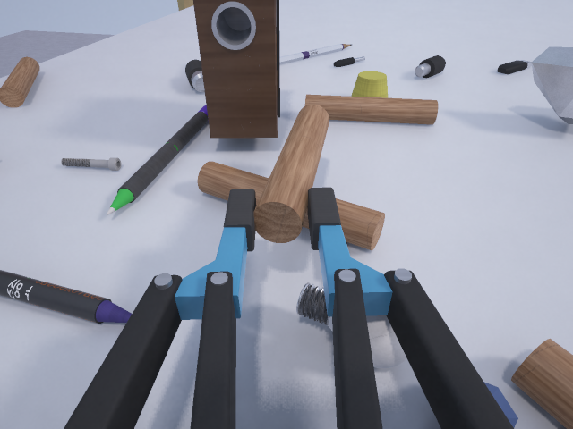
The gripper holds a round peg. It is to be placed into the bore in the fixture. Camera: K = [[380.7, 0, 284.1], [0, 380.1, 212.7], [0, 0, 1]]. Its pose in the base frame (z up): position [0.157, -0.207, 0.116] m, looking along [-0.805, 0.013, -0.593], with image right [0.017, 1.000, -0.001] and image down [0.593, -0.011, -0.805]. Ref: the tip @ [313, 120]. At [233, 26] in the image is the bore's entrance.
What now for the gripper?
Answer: Tilt the round peg's back end 12 degrees right, pivoting on its tip. Move the round peg 43.3 mm left and 41.6 mm towards the camera. Then push it straight in.
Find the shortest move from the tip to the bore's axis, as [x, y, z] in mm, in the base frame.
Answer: [0.0, -41.9, 43.0]
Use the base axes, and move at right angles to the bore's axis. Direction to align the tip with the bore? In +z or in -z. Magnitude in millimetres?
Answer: +z, 43.0 mm
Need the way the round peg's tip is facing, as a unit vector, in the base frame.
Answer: [-0.98, 0.21, -0.02]
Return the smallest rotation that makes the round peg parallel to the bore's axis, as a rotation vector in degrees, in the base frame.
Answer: [0, 1, 12]
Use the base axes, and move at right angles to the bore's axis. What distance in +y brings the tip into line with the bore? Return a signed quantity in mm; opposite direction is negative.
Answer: -41.9
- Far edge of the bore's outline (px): [234, 45]
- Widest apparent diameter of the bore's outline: 38 px
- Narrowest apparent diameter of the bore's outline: 34 px
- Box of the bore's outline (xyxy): [216, 7, 251, 44]
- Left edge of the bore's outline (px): [216, 26]
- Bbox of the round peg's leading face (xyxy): [297, 104, 329, 135]
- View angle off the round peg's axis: 23 degrees
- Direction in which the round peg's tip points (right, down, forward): [0.19, -0.57, 0.80]
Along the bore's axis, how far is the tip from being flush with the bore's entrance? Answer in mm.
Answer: Can't tell exactly when looking along the axis: roughly 2 to 25 mm. A side view would settle it.
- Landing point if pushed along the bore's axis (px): [310, 105]
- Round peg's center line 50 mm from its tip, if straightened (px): [322, 164]
